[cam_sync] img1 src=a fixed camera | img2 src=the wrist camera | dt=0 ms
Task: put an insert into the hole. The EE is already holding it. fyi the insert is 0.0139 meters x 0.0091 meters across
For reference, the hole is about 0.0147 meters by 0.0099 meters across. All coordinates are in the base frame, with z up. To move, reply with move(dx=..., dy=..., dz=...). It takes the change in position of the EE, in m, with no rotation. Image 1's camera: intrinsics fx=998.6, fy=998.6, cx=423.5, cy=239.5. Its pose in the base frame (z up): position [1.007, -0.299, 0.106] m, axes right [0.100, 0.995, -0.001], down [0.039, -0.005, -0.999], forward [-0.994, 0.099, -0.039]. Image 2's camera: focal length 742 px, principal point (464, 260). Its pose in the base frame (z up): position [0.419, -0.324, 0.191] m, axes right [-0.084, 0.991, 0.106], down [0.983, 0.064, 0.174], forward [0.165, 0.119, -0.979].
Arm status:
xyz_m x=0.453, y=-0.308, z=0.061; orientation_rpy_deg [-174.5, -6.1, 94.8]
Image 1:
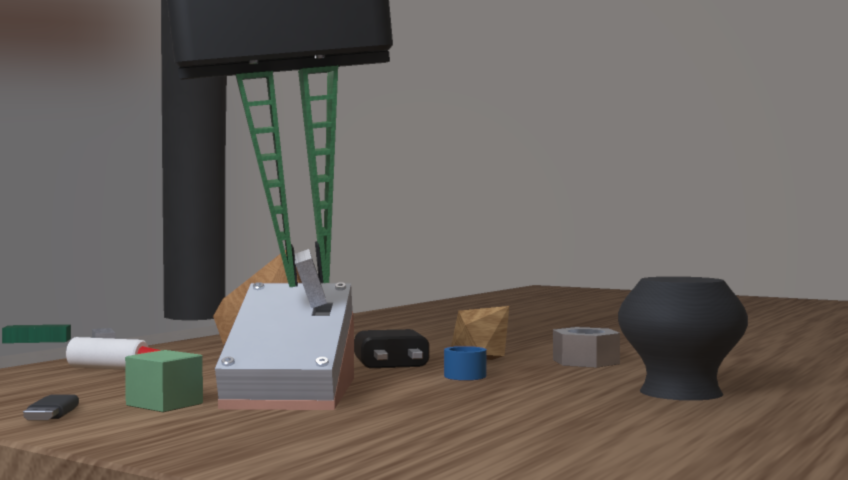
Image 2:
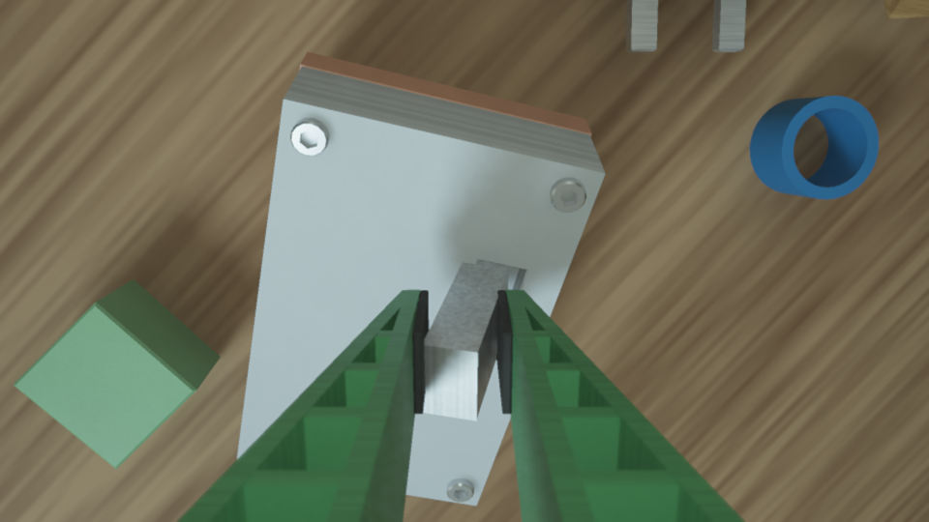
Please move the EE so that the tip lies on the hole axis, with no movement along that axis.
move(dx=0.002, dy=0.002, dz=-0.001)
